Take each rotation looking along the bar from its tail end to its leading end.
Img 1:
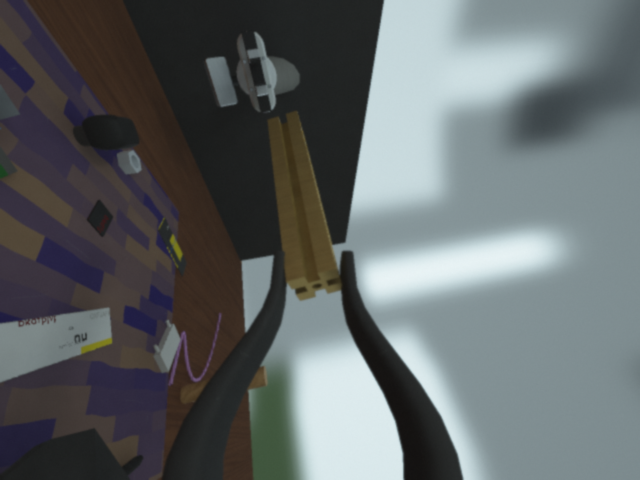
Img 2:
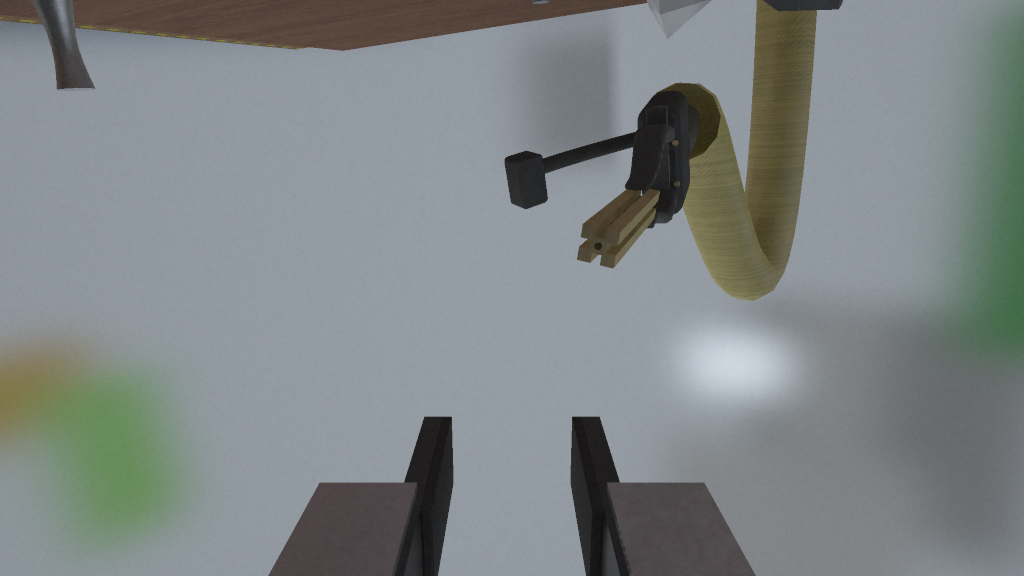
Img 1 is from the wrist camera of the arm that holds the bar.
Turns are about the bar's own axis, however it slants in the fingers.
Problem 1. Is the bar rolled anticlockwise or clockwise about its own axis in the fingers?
anticlockwise
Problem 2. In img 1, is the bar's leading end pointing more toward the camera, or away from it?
away
